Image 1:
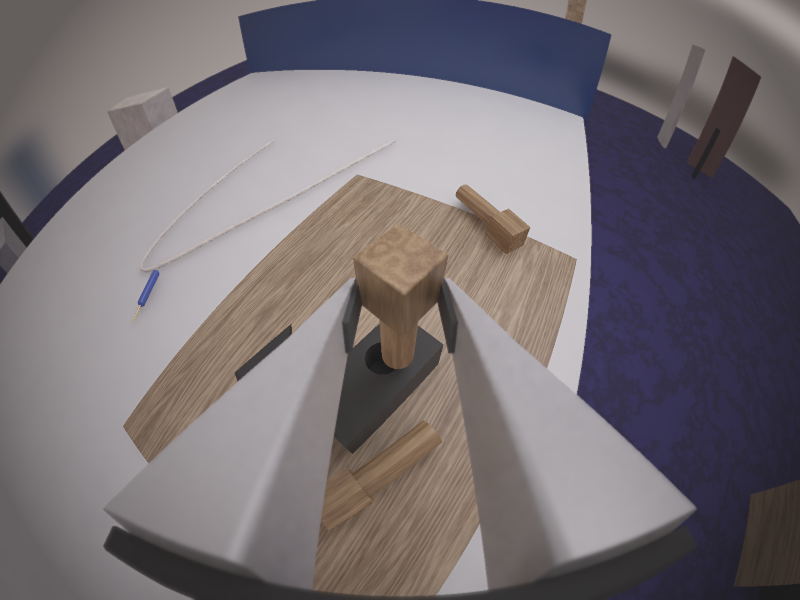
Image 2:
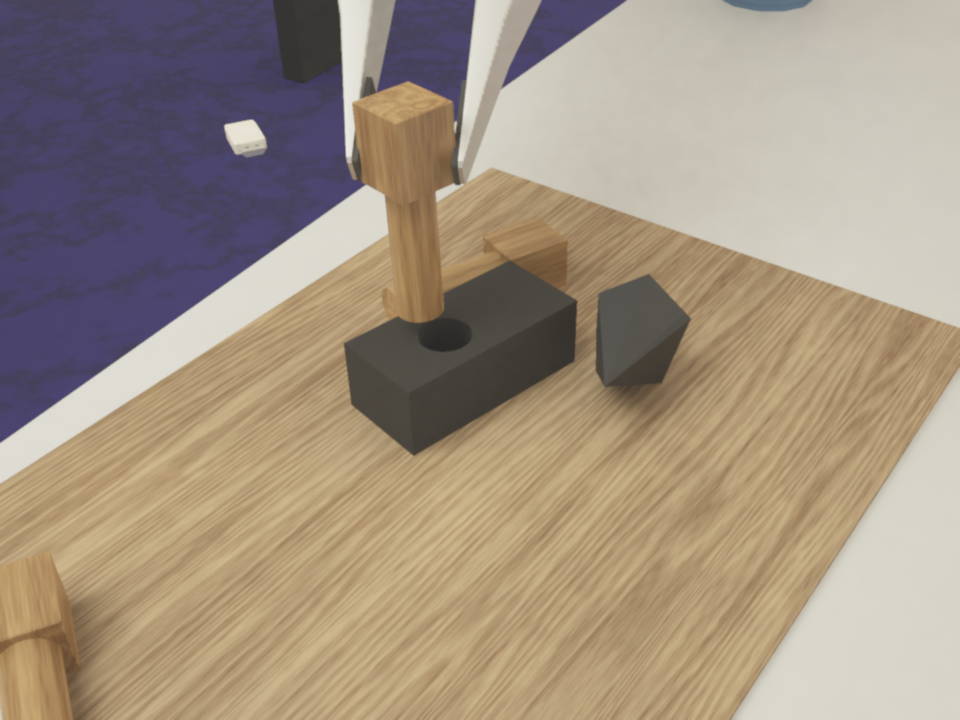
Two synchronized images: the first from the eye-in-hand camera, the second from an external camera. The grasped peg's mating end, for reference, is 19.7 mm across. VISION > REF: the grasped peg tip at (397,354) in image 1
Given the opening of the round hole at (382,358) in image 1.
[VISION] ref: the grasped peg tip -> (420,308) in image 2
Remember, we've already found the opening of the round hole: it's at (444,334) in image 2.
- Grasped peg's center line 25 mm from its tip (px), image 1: (398,335)
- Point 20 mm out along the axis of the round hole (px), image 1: (380,344)
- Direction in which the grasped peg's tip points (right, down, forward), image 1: [-0.02, 0.56, 0.83]
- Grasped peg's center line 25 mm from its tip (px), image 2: (415,257)
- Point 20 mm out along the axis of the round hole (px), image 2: (442,295)
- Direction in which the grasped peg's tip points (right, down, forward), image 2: [0.04, 0.79, 0.61]
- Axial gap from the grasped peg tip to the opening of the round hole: 10.9 mm
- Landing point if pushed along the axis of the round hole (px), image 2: (421,329)
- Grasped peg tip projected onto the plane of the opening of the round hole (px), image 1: (397,361)
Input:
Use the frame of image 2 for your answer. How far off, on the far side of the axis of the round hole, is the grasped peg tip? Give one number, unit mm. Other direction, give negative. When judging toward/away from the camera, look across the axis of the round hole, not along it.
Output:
4.2
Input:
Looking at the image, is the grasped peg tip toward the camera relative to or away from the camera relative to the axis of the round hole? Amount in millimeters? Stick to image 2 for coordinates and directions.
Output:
4.2 mm away
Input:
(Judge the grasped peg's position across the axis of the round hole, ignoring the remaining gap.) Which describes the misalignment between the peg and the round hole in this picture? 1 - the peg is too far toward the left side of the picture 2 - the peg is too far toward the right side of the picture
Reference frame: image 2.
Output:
1
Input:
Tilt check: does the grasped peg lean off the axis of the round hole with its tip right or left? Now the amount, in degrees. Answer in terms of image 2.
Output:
1 deg right
